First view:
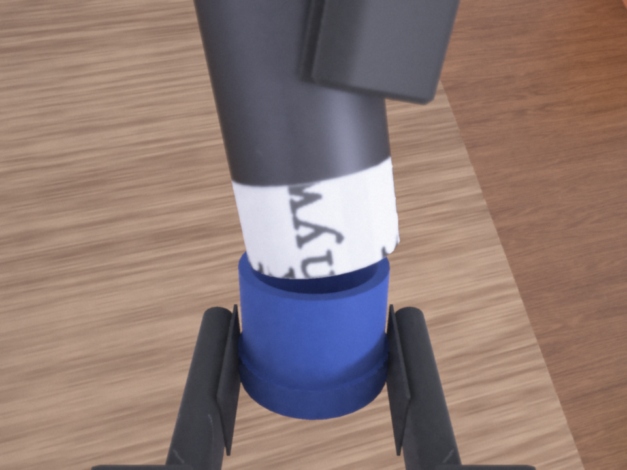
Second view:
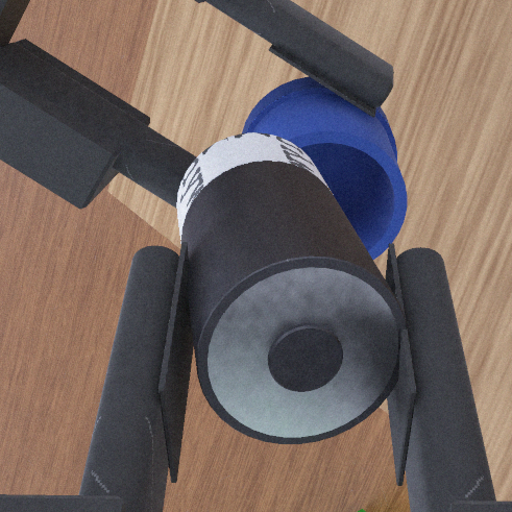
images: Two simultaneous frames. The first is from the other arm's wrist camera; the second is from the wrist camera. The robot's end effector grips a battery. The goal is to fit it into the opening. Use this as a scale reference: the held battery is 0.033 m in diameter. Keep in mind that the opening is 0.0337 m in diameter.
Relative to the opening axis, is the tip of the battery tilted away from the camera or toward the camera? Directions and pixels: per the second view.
Away
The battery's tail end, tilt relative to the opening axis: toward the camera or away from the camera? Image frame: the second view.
Toward
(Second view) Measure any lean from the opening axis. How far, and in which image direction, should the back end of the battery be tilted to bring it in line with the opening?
9° to the left
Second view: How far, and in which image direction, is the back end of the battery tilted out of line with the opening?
9° to the right
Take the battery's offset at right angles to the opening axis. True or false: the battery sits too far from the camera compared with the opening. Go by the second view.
False
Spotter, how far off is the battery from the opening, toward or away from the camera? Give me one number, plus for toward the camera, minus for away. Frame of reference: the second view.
+9.7 mm
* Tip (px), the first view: [323, 246]
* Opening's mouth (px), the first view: [314, 261]
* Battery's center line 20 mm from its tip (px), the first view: [309, 156]
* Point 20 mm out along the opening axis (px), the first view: [314, 189]
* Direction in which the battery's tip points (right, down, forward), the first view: [0.15, 0.93, 0.33]
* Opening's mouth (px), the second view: [325, 206]
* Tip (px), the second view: [251, 202]
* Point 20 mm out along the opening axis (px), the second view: [332, 249]
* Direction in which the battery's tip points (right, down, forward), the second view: [-0.16, -0.31, 0.94]
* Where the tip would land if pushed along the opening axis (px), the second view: [251, 175]
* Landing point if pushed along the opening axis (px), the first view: [322, 300]
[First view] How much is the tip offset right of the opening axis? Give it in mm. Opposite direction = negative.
+2.2
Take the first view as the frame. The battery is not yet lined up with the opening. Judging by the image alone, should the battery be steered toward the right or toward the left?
Toward the left
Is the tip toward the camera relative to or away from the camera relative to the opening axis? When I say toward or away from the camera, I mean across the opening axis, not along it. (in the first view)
Toward
